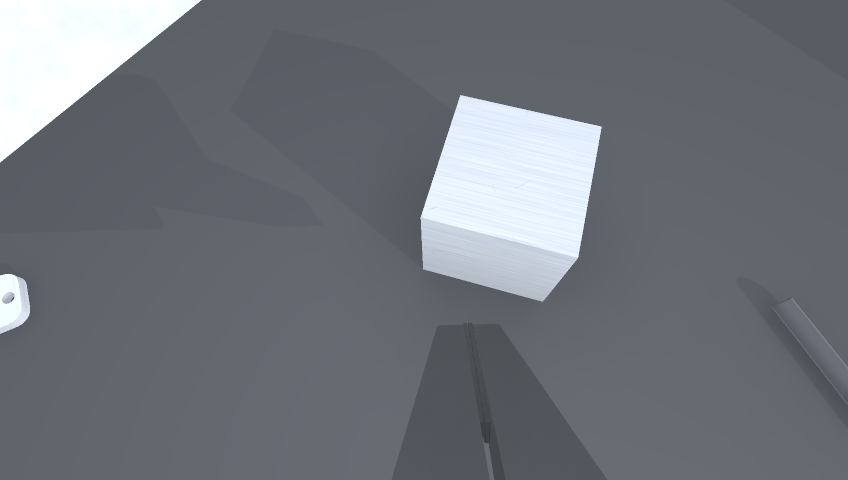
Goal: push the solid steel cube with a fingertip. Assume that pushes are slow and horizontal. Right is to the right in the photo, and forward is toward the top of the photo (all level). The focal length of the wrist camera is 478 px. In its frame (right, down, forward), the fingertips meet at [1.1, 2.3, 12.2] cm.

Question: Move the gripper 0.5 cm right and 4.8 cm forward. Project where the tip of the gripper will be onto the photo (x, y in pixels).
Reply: [479, 169]

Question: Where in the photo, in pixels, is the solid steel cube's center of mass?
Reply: [504, 204]

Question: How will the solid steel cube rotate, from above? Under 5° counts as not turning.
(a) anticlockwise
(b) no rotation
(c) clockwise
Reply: c

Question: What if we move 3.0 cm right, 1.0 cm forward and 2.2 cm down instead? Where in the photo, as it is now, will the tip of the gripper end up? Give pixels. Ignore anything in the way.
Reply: [561, 314]

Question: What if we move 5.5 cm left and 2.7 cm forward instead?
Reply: [267, 236]

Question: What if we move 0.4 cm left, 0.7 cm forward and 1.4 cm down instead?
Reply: [449, 317]

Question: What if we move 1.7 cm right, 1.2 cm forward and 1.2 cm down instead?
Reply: [522, 298]

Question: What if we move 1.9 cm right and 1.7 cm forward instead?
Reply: [534, 266]
